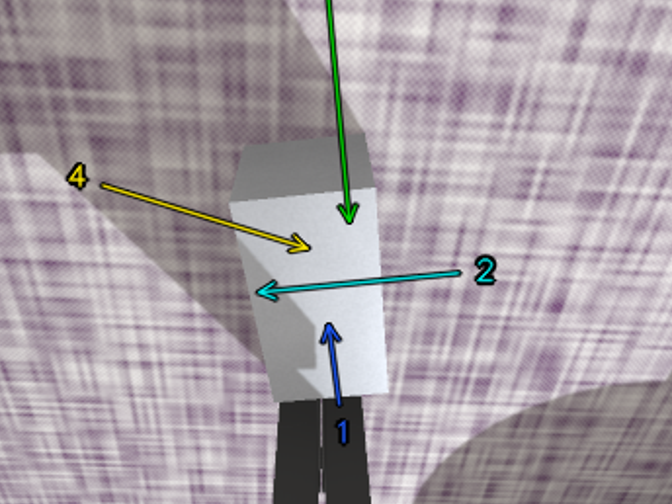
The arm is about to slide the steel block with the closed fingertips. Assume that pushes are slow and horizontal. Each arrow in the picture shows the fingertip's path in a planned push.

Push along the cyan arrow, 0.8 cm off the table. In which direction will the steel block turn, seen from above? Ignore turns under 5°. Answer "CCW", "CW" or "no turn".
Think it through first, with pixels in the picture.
The push goes from [458, 273] to [259, 292].
In the picture, it goes mostly left.
The center of mass is at [317, 272]. Projected to the push's height, it's at [317, 258].
The push's line passes below the center of mass.
Pushing left, below the center of mass, turns it clockwise.
Answer: CW
